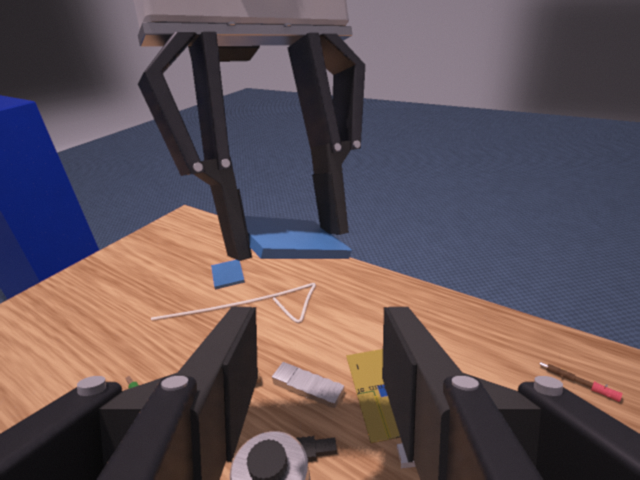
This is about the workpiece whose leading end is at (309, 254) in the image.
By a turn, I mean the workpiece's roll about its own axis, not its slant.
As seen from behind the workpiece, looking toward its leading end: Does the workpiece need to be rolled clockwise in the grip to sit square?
Yes
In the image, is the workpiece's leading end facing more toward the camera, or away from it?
Toward
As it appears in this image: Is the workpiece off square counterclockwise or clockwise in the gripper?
Clockwise
